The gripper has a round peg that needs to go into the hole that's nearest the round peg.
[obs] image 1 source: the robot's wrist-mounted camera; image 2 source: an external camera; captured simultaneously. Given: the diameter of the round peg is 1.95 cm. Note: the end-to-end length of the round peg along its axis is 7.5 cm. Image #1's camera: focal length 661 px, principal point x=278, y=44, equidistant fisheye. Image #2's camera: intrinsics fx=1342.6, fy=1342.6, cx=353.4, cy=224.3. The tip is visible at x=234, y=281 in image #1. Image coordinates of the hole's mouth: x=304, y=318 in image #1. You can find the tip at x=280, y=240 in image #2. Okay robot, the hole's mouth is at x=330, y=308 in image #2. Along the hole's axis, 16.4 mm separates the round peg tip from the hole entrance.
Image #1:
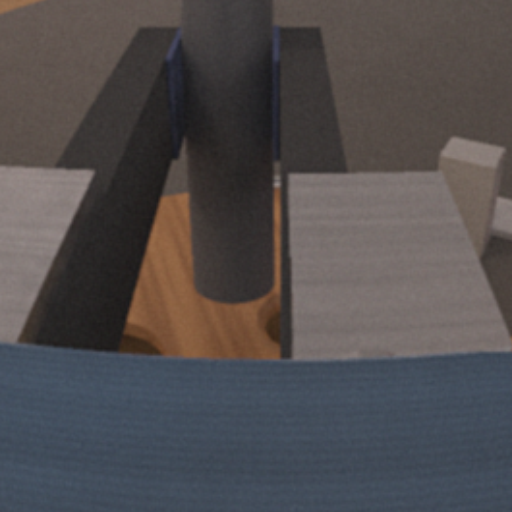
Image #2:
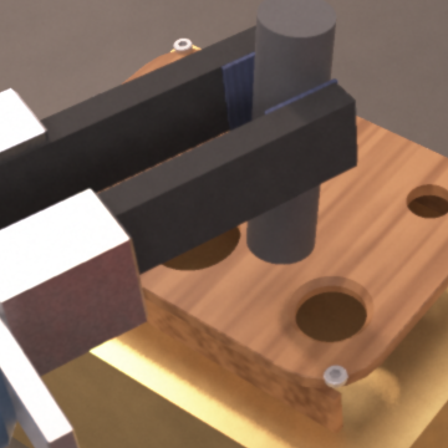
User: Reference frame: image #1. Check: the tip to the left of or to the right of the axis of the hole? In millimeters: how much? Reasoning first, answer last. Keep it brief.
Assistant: Tip at x=234, y=281, hole at x=304, y=318
Gap along the axis ≈ 16.4 mm
Pushed straight in, it lands at x=236, y=330
Its miss has a component of 68.1 px to the left
Scale that way ≈ 3.93 px/mm
Offset = 68.1 / 3.93 = 17.3 mm
Final answer: 17.3 mm left
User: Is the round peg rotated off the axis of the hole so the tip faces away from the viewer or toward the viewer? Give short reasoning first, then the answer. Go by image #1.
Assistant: If it were straight, the round peg would be seen about 50° from end-on
It's seen about 58° from end-on
Its top leans 58 - 50 = 8° away from the viewer, so its tip points toward the viewer
Final answer: Toward
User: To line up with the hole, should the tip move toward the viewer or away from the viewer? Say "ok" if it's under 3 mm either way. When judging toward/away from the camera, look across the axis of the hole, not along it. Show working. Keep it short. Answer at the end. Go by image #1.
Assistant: Image #1: tip at x=234, y=281, hole at x=304, y=318
Image #2: tip at x=280, y=240, hole at x=330, y=308
Let g be the gap along the axis, d the offset away from image #1's camera, and s the offset to the right in image #1
s ≈ -17.3 mm
In image #1 it looks 8.2 mm out along the axis: 0.73 g + 0.68 d + 0.05 s = 8.2
In image #2 it looks -12.8 mm across the axis (right is positive): 0.85 d + 0.53 s = -12.8
Solving: g = 16.4 mm, d = -4.3 mm
Final answer: Away
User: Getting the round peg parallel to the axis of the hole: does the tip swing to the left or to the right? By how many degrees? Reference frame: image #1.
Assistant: 0°
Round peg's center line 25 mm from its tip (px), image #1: x=231, y=187
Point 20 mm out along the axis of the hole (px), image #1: x=306, y=258
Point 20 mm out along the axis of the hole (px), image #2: x=327, y=262
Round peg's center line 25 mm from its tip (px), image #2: x=285, y=172
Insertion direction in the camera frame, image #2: [0.03, 0.68, 0.73]
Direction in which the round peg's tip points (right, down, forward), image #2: [-0.09, 0.74, 0.67]
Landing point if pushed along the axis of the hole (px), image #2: x=284, y=278
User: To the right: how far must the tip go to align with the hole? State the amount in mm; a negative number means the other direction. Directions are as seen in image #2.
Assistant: 12.5
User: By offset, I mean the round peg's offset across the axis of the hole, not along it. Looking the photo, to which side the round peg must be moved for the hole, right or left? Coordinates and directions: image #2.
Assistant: Right
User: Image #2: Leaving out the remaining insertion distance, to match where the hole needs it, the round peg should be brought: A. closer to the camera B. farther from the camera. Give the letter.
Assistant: A
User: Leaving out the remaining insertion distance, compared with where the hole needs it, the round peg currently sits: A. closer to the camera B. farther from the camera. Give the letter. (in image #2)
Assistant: B
